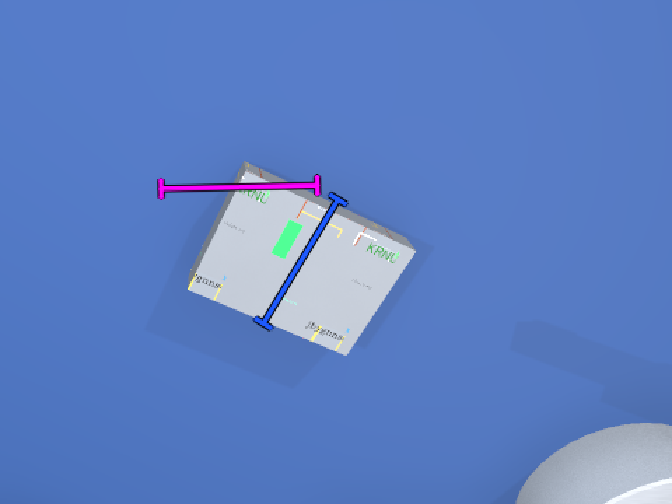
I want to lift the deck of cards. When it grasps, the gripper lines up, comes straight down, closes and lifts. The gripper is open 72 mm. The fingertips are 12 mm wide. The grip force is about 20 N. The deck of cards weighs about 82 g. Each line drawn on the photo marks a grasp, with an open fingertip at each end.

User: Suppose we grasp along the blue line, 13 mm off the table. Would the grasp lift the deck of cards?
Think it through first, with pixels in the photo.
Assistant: Open fingertips: [263, 323] and [337, 199]
Way in: clear.
The fingers overlap it by 5 mm from their tips.
Width at the pads: 63 mm
Once gripped, the pads press on it head-on.
Weight: about 82 g
Center of mass: [297, 263], 1 mm horizontally from the middle of where it's gripped
The pads can hold that.
Answer: Yes.
